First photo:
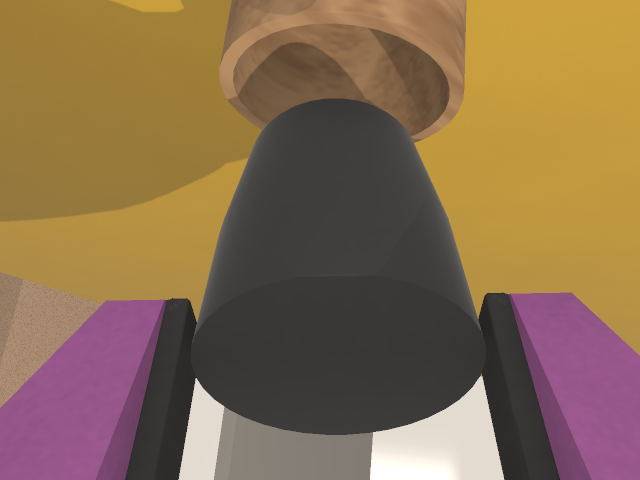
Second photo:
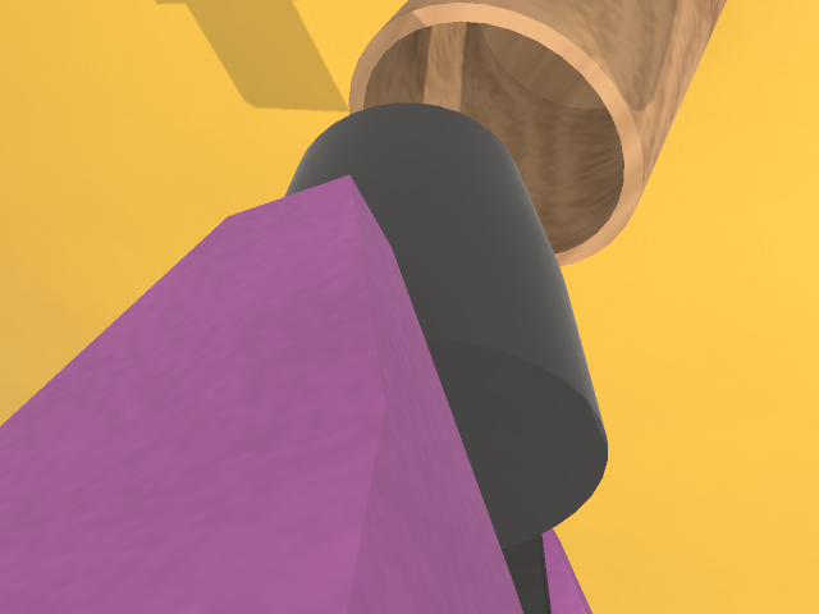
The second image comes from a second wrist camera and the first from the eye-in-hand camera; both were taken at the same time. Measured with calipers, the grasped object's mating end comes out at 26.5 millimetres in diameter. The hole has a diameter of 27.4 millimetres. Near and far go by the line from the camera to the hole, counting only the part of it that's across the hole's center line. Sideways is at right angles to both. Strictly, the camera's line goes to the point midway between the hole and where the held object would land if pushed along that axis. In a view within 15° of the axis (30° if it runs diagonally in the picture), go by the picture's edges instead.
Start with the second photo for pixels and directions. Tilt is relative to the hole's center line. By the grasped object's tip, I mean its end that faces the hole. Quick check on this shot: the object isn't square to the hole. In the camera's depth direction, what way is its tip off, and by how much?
Away from the camera, 15°
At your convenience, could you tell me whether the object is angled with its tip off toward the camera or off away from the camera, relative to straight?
Away
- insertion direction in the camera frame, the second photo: [0.43, -0.69, 0.58]
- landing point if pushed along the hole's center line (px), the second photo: (442, 153)
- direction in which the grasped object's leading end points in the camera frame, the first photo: [0.00, -0.72, 0.69]
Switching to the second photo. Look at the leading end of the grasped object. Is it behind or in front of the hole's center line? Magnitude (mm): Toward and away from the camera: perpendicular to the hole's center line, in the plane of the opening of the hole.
behind, 3.5 mm
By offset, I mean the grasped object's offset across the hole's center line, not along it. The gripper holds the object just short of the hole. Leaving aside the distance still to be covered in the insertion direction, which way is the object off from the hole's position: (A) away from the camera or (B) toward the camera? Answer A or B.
A
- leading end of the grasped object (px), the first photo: (333, 170)
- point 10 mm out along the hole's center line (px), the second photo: (444, 215)
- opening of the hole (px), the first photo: (340, 95)
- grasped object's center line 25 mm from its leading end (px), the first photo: (336, 326)
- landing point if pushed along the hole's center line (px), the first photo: (339, 116)
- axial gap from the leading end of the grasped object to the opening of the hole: 8.2 mm
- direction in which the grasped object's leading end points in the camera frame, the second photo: [0.00, -0.72, 0.69]
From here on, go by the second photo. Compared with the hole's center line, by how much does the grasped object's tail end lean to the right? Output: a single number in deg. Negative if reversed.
21
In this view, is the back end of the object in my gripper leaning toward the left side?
No
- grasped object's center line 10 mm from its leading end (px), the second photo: (406, 274)
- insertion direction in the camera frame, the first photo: [0.10, -0.94, 0.32]
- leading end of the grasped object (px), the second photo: (407, 202)
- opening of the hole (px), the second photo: (486, 152)
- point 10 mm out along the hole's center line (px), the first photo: (332, 166)
